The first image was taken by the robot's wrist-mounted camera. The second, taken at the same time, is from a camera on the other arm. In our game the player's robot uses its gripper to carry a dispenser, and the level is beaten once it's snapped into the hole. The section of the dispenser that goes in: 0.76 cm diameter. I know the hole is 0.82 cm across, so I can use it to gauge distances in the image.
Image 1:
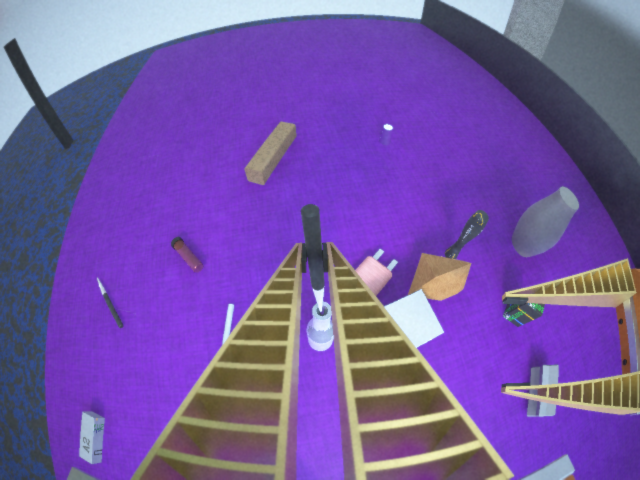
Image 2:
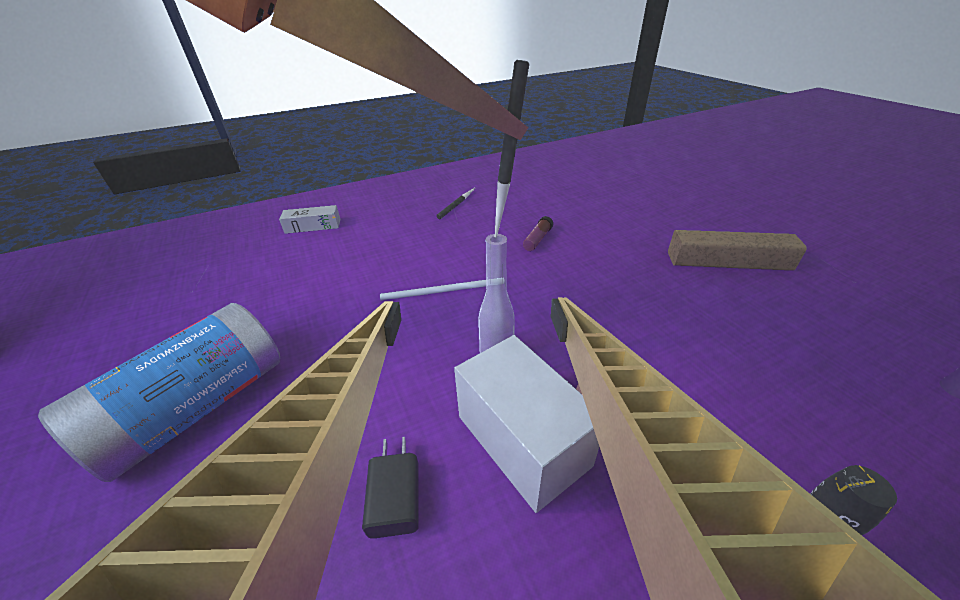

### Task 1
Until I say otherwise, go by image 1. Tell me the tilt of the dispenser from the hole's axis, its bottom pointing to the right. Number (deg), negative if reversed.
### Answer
4

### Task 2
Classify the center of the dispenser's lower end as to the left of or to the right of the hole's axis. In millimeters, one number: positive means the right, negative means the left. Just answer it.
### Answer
-1.0

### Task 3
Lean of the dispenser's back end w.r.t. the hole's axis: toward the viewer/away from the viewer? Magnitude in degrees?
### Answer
9° away

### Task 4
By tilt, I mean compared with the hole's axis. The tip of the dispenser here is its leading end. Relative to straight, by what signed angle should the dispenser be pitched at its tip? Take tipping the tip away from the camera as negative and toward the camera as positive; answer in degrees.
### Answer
-9°

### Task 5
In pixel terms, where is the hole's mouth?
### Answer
(322, 310)

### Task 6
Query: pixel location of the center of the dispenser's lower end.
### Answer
(320, 310)

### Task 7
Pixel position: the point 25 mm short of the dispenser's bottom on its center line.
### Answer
(318, 293)

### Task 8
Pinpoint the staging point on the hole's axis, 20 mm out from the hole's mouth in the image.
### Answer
(322, 302)

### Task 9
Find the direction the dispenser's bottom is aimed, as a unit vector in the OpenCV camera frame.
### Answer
[0.06, 0.62, 0.78]

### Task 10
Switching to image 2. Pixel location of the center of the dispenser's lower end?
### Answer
(495, 236)

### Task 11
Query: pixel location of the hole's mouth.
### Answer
(496, 239)

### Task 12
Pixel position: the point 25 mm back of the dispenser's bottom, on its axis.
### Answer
(501, 199)

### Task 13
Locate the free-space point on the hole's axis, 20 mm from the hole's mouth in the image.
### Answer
(496, 211)

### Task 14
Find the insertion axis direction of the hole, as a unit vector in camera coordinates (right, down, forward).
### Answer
[0.03, 0.77, 0.64]

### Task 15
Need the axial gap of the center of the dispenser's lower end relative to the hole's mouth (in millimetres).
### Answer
1.3

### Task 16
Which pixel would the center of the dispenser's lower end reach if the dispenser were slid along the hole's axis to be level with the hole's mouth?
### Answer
(495, 238)

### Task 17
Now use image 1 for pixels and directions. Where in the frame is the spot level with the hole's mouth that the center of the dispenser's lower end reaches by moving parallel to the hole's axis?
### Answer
(320, 310)

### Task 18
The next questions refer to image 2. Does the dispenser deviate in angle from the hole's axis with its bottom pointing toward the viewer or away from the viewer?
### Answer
toward

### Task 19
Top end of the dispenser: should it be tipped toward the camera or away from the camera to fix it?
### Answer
toward

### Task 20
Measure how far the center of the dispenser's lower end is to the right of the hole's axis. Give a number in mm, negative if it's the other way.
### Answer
-0.4
